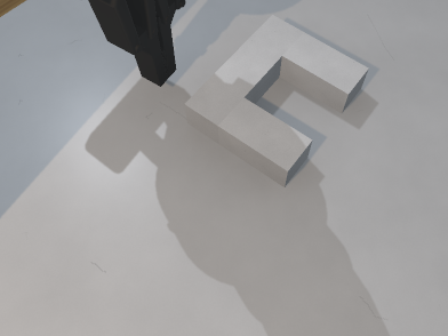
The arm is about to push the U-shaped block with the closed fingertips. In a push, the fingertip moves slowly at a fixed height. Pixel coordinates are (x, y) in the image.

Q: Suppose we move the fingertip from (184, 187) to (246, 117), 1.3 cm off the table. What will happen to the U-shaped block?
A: It slides along with almost no turn.
